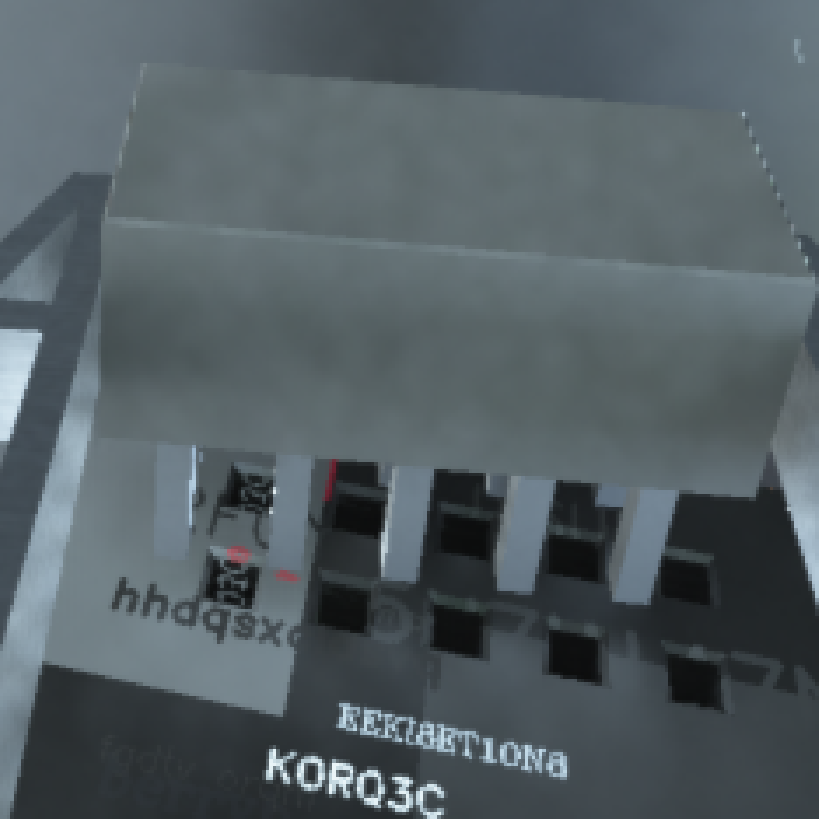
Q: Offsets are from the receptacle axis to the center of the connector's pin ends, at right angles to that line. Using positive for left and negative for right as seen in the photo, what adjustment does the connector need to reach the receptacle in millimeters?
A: -5.2 mm
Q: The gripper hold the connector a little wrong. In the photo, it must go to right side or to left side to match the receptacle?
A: Right side
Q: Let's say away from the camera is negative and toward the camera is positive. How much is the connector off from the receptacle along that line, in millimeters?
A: -1.6 mm
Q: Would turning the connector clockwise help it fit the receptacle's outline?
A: Yes.
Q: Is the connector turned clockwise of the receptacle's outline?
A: No.
